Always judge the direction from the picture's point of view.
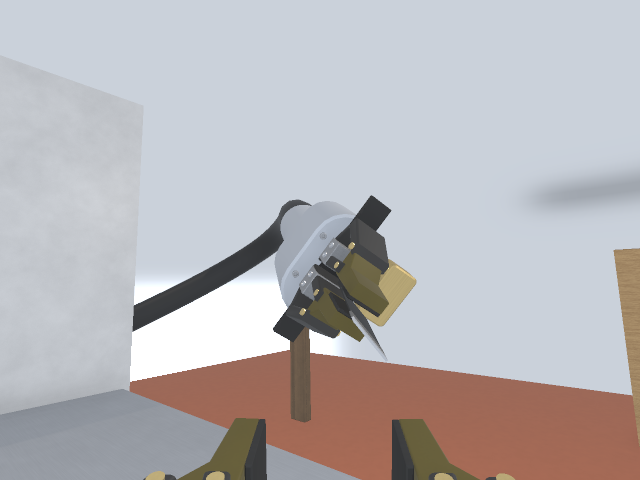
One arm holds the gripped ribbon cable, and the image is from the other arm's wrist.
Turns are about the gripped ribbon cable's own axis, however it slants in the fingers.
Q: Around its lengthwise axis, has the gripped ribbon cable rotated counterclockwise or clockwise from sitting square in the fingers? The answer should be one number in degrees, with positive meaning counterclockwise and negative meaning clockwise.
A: -17

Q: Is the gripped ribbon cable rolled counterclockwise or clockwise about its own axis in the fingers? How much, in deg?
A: clockwise, 17 degrees
